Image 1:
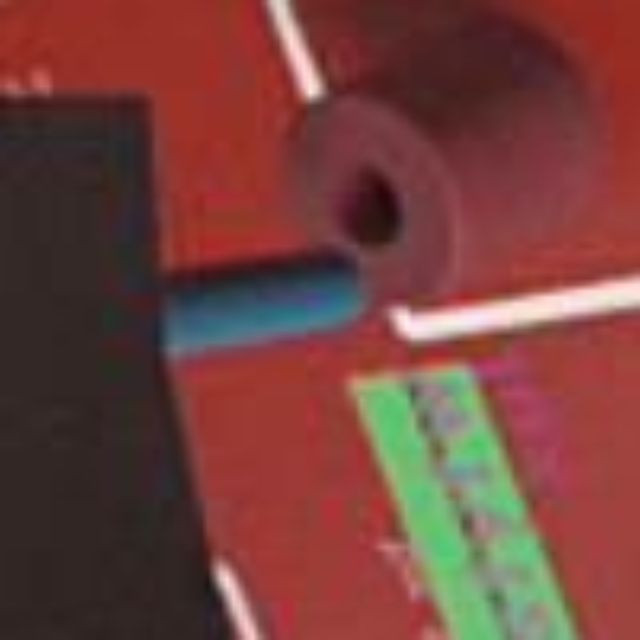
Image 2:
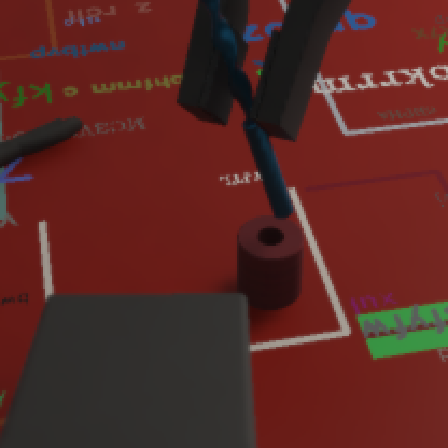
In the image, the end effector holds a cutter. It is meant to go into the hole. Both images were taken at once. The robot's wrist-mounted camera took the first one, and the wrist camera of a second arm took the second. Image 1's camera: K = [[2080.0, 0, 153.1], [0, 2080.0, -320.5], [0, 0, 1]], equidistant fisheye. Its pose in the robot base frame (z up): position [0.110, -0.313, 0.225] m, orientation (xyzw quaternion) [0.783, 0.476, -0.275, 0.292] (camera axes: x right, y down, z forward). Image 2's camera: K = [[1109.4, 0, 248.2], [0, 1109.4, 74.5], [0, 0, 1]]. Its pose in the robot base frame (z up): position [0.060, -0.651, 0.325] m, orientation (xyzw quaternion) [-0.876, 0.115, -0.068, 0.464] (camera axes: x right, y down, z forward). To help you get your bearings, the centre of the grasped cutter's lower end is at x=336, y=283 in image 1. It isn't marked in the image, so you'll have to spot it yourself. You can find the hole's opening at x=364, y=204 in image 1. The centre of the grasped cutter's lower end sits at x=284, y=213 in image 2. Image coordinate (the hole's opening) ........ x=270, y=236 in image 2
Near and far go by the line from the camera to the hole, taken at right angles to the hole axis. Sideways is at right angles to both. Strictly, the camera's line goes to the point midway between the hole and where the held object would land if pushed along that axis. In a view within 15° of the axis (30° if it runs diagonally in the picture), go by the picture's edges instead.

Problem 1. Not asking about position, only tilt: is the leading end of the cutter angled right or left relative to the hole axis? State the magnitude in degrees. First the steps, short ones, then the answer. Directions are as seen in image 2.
Leading end at x=284, y=213
50 mm back along its center line: x=230, y=59
If it were straight, that would be at x=290, y=62
The difference has a component of 60.3 px left
At about 3.95 px/mm, that's 60.3 / 3.95 = 15.3 mm
Its rear end leans asin(15.3 / 50) = 18° that way, so its leading end points right
So: right, 18°

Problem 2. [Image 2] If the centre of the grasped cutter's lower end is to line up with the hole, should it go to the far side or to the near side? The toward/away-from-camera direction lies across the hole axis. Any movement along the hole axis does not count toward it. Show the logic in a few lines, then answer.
Image 2: leading end at x=284, y=213, hole at x=270, y=236
Image 1: leading end at x=336, y=283, hole at x=364, y=204
Let g be the gap along the axis, d the offset away from image 2's camera, and s the offset to the right in image 2
s ≈ 3.5 mm
In image 2 it looks 6.3 mm out along the axis: 0.74 g + 0.67 d - 0.01 s = 6.3
In image 1 it looks 4.7 mm out along the axis: 0.74 g - 0.6 d + 0.31 s = 4.7
Solving: g = 6.6 mm, d = 2.1 mm
So: near side

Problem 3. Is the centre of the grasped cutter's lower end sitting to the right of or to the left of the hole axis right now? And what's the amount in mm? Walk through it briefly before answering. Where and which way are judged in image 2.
Leading end at x=284, y=213, hole at x=270, y=236
Gap along the axis ≈ 6.7 mm
Pushed straight in, it lands at x=283, y=231
Its miss has a component of 12.7 px right
Scale that way ≈ 3.59 px/mm
Offset = 12.7 / 3.59 = 3.5 mm
So: right, 3.5 mm

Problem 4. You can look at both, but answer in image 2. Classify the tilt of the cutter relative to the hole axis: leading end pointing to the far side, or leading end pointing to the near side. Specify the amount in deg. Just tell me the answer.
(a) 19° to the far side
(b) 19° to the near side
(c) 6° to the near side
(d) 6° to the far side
c

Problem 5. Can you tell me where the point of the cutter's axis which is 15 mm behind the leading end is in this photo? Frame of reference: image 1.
x=205, y=304

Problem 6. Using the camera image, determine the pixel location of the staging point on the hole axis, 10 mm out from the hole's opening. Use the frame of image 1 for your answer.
x=277, y=254

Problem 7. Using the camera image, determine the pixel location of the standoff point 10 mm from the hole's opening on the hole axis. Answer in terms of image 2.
x=271, y=208

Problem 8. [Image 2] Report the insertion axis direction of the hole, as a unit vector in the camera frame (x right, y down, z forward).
[-0.01, 0.83, 0.56]

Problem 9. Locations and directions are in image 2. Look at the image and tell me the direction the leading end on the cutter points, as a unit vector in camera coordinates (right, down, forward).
[0.29, 0.85, 0.45]

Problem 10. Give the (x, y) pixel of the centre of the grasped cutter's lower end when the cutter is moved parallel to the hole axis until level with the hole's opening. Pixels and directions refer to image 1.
x=392, y=249

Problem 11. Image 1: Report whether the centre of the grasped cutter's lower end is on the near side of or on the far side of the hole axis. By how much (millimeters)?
near side, 0.2 mm

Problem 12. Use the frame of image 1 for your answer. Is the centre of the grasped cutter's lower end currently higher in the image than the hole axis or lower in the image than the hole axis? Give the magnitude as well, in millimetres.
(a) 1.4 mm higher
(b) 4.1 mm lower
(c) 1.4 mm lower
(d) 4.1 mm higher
b

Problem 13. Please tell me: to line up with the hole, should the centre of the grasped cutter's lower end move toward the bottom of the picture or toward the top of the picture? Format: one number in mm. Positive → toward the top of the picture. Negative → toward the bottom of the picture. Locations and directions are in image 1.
4.1
